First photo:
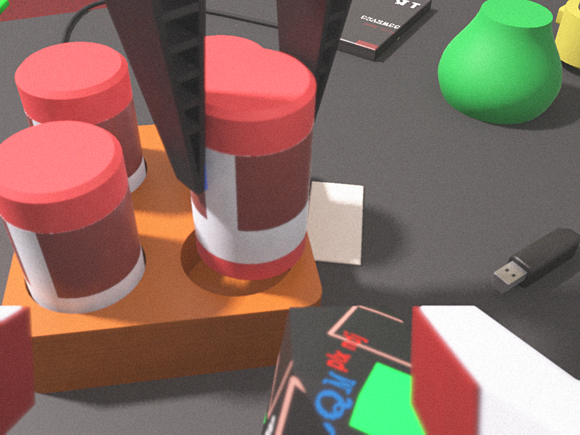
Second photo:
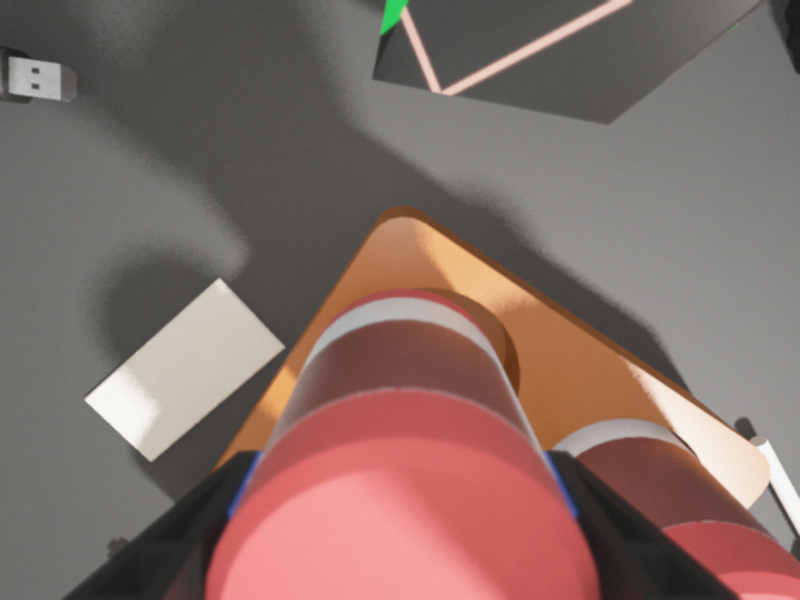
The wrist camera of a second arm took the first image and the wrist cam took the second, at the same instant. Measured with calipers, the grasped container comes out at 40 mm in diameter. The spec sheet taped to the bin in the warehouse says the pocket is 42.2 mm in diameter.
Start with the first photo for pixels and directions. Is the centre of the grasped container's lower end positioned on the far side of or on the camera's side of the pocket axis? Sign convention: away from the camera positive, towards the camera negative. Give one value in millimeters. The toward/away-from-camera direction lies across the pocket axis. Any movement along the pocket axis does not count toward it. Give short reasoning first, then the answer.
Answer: The first photo: leading end at (251, 242), pocket at (237, 252)
The second photo: leading end at (402, 377), pocket at (425, 380)
Let g be the gap along the axis, d the offset away from the first photo's camera, and s the offset to the right in the first photo
s ≈ 5.2 mm
In the first photo it looks 3.3 mm out along the axis: 0.69 g + 0.72 d - 0.01 s = 3.3
In the second photo it looks -4.8 mm across the axis (right is positive): -0.7 d - 0.71 s = -4.8
Solving: g = 3.2 mm, d = 1.6 mm
Answer: 1.6
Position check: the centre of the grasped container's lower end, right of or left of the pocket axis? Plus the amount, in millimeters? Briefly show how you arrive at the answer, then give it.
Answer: Leading end at (251, 242), pocket at (237, 252)
Gap along the axis ≈ 3.2 mm
Pushed straight in, it lands at (251, 249)
Its miss has a component of 13.9 px right
Scale that way ≈ 2.7 px/mm
Offset = 13.9 / 2.7 = 5.1 mm
Answer: 5.1 mm right
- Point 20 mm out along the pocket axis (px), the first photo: (236, 212)
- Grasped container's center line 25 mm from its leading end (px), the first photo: (250, 191)
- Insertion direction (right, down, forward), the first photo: [-0.03, 0.73, 0.68]
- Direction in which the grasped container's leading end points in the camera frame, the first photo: [-0.03, 0.73, 0.68]
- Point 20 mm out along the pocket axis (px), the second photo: (429, 419)
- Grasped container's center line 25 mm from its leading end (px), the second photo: (402, 430)
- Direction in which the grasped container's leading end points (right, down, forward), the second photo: [0.00, -0.23, 0.97]
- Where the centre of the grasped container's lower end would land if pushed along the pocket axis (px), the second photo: (402, 371)
